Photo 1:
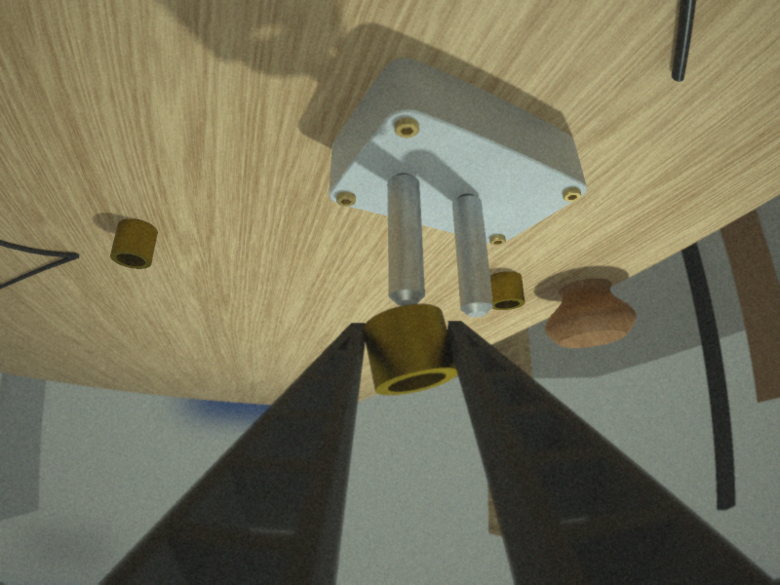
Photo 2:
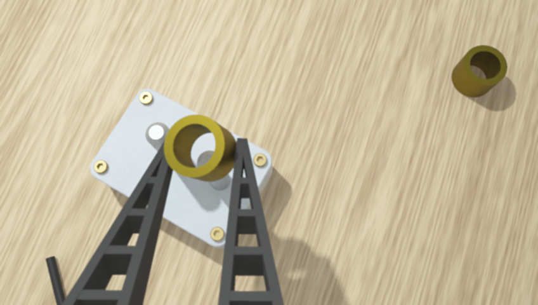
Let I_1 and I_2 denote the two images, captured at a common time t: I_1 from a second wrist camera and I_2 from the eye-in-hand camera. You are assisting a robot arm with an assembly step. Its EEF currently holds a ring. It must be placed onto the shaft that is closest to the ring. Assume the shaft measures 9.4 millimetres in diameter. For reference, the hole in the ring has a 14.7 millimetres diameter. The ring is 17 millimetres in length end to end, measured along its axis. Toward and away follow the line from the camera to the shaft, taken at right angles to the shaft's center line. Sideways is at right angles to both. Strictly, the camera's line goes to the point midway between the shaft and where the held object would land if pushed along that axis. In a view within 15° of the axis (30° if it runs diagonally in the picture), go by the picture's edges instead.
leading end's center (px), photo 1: [402, 321]
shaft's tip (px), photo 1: [407, 303]
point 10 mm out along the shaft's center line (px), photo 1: [408, 341]
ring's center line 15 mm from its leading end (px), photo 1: [415, 376]
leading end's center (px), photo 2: [210, 153]
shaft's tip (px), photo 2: [208, 161]
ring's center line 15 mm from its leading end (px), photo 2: [195, 146]
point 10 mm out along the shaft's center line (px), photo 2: [204, 154]
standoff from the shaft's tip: 4.2 mm
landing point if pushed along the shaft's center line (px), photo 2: [211, 155]
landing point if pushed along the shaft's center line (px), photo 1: [402, 305]
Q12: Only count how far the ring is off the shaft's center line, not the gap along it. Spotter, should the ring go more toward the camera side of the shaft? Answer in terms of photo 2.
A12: Yes
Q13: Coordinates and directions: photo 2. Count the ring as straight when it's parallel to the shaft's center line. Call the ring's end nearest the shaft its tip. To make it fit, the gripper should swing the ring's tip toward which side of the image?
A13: Left
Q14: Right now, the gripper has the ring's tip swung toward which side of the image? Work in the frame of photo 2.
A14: Right
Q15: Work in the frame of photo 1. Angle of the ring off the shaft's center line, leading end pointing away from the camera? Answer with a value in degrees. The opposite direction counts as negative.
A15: +5
